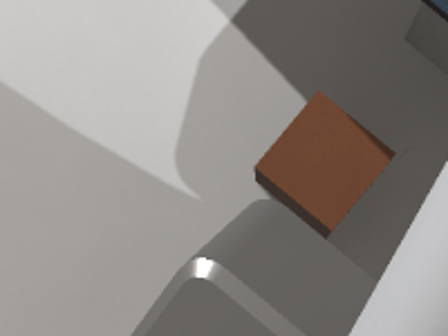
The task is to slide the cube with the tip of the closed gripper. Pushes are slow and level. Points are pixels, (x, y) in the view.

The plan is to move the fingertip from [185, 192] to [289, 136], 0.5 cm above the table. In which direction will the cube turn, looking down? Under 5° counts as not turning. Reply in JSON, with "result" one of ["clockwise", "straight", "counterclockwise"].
{"result": "clockwise"}
